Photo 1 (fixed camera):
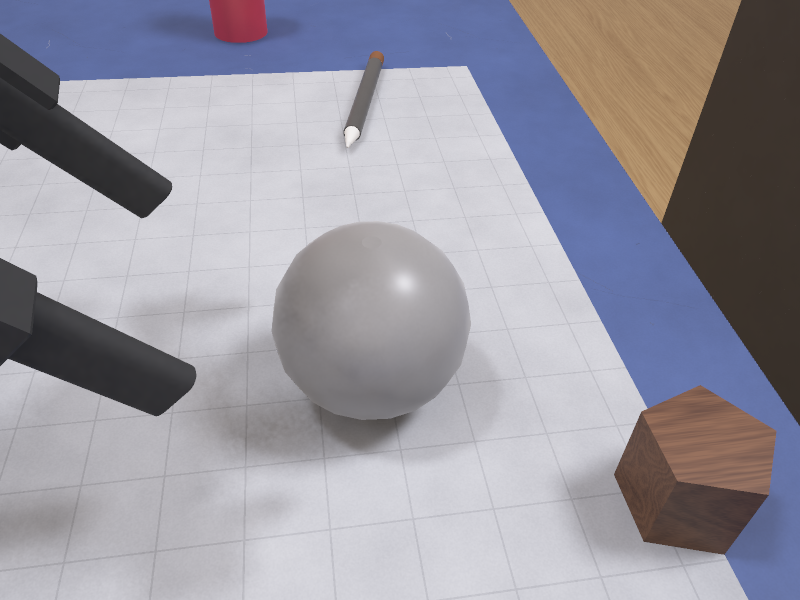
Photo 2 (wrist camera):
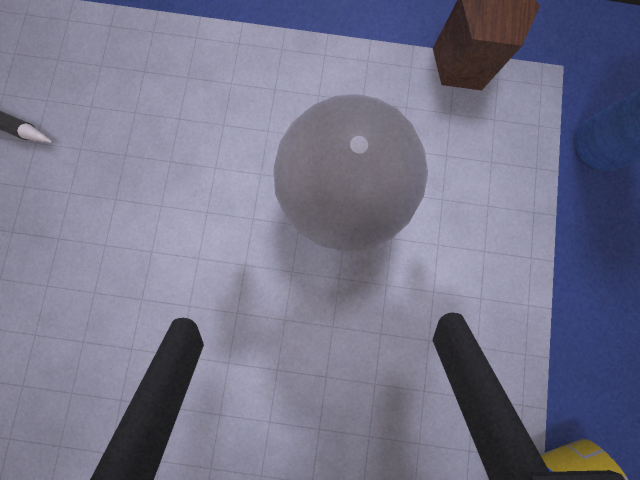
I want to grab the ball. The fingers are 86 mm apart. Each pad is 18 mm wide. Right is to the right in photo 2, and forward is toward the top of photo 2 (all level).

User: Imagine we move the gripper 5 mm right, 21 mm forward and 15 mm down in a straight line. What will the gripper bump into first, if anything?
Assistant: Nothing
